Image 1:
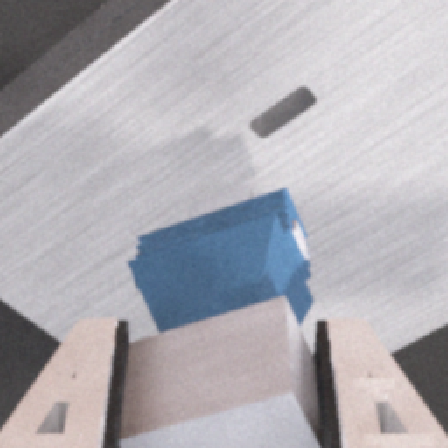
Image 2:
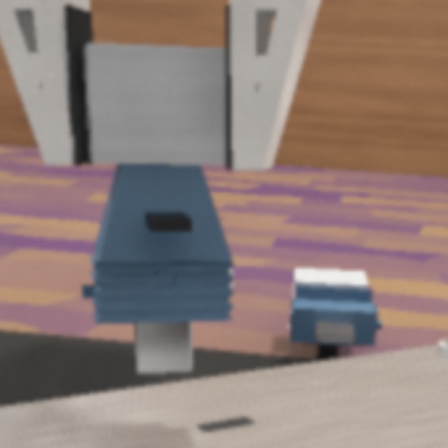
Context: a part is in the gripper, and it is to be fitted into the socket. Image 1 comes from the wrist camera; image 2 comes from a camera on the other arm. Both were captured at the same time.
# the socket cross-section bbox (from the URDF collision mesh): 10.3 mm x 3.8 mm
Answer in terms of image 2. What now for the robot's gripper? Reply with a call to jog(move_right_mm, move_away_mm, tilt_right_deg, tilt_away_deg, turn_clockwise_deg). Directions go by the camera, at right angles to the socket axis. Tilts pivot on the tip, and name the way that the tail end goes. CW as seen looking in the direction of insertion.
jog(10.4, 4.7, 1, -4, -17)

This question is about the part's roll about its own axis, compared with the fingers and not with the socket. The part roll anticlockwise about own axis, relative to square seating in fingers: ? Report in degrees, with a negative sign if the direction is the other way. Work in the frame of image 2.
22
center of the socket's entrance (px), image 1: [282, 112]
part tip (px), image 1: [222, 200]
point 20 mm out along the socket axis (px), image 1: [295, 199]
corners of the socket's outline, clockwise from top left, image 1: [246, 124], [304, 83], [320, 101], [262, 140]
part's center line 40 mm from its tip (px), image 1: [222, 408]
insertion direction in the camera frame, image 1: [-0.04, -0.72, 0.69]
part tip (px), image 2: [164, 370]
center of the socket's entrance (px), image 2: [226, 424]
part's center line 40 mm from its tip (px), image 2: [156, 95]
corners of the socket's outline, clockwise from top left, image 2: [194, 425], [247, 416], [257, 423], [204, 433]
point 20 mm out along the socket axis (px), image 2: [229, 309]
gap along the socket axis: 11 mm
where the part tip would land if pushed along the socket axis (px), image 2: [164, 433]
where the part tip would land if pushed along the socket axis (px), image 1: [219, 154]

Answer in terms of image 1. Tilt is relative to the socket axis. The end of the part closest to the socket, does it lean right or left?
It leans right.

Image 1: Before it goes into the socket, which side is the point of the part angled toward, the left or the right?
It's angled toward the right.

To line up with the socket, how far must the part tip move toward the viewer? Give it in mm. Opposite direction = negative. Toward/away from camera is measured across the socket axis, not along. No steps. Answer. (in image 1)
6

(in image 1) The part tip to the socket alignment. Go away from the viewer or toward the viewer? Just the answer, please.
toward
